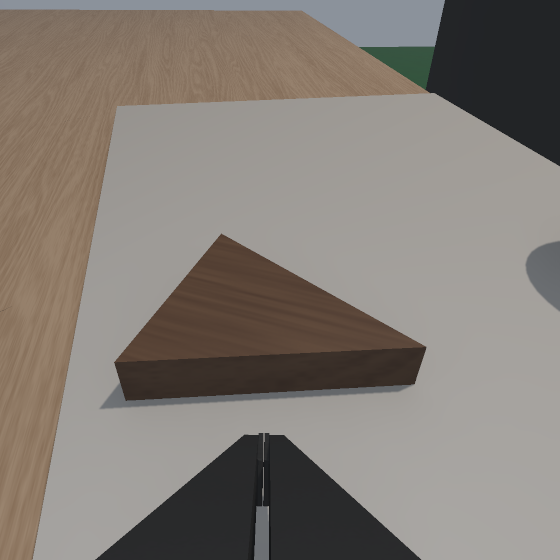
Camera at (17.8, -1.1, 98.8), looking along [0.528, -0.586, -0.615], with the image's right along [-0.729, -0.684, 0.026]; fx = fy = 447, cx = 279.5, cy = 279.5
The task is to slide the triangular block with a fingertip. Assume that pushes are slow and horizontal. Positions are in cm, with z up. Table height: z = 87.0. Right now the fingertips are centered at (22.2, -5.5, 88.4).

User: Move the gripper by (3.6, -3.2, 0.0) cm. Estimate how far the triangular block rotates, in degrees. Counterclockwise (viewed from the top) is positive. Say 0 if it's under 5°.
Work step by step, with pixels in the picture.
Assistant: The push goes from (263, 453) to (256, 322).
In the picture, it goes mostly up.
The center of mass is at (253, 324). Projected to the push's height, it's at (253, 313).
The push's line passes through the center of mass.
Pushing up, through the center of mass, slides it with almost no turn.
Answer: 0

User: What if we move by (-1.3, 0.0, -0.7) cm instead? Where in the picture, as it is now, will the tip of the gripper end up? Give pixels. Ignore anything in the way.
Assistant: (302, 503)

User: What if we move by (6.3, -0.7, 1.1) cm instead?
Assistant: (138, 294)

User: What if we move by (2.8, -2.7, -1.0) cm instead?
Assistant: (262, 363)
